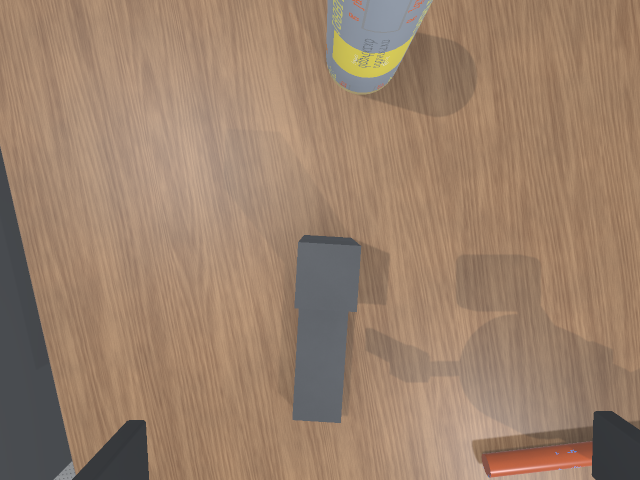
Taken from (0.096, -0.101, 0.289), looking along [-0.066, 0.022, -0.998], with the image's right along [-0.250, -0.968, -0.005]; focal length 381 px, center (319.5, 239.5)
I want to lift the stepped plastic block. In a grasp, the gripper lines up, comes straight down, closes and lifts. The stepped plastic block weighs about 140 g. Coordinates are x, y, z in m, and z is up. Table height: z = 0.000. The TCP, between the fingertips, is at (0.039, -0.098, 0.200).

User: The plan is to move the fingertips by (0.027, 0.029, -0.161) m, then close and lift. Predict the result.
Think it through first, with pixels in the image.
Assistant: Open fingertips: (207, 271) and (367, 267)
Their height above the table: 0.039 m
Way in: clear.
The fingers overlap it by 0.034 m from their tips.
Width at the pads: 0.037 m
Once gripped, the pads press on it about 5° from head-on.
Weight: about 140 g
Center of mass: (324, 302), 0.026 m horizontally from the middle of where it's gripped
The pads can hold that.
Answer: It's held firmly, and lifts cleanly.

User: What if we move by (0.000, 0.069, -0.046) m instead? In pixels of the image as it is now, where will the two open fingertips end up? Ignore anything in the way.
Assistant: (27, 416) and (316, 410)

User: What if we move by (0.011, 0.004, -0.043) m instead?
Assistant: (183, 349) and (485, 343)
